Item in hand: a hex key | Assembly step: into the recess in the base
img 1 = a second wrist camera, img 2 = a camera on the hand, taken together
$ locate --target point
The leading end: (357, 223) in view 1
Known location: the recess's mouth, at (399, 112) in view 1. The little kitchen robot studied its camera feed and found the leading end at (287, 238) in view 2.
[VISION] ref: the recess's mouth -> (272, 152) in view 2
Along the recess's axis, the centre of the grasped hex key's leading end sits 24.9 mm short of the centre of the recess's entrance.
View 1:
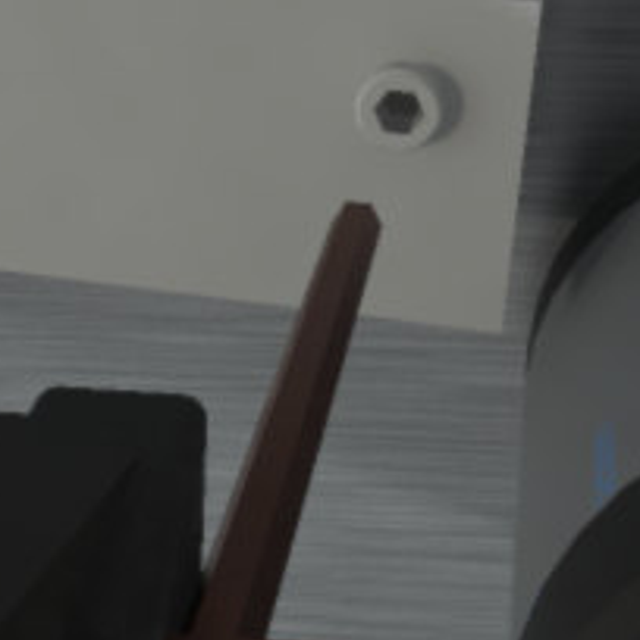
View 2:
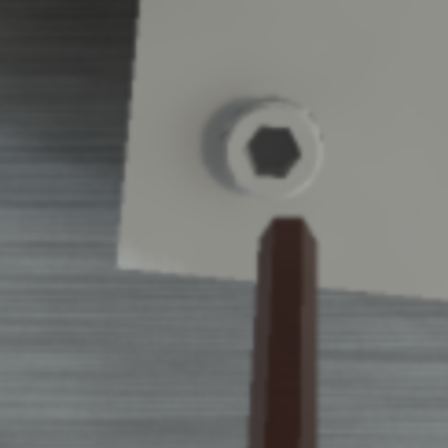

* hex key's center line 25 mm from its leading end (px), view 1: (323, 328)
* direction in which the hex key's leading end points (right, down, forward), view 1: [0.04, -0.07, 1.00]
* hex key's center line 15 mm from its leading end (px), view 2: (285, 331)
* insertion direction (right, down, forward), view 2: [0.08, -0.20, 0.98]
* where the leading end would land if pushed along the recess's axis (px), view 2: (286, 165)
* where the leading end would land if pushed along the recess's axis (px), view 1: (387, 101)

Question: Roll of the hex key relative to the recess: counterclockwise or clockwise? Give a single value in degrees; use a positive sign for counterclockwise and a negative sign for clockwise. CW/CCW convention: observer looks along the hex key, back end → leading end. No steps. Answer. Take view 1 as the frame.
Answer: 4

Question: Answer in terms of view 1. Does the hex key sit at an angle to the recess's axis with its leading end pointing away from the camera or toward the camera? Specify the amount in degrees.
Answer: 9 deg away

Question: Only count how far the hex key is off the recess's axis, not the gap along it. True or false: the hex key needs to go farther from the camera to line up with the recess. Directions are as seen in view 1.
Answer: True

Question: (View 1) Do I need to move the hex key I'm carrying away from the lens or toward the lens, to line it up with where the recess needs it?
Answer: I need to move it away from the lens.

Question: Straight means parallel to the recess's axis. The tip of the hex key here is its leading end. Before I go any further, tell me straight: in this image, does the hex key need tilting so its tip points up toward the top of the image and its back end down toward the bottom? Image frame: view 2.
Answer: No
